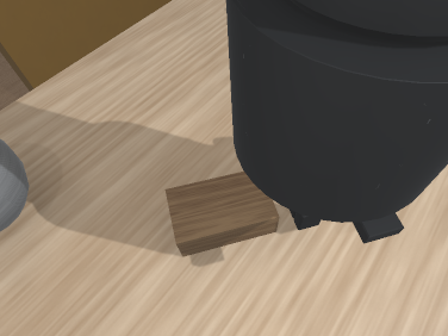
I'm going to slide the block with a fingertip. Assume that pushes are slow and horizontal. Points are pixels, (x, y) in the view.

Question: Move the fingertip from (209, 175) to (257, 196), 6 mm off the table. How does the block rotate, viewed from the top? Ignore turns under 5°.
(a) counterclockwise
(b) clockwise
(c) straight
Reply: b
